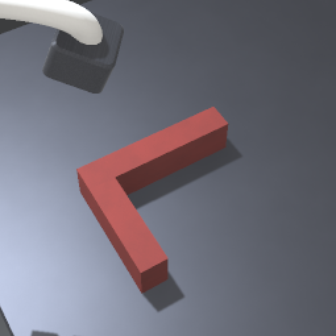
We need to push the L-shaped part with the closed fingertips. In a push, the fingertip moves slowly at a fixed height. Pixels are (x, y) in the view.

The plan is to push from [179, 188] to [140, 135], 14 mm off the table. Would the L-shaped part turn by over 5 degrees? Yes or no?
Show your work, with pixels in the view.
In the view, it goes mostly up.
The center of mass is at [145, 185].
The push's line passes right of the center of mass.
Pushing up, right of the center of mass, turns it counterclockwise.
Answer: Yes
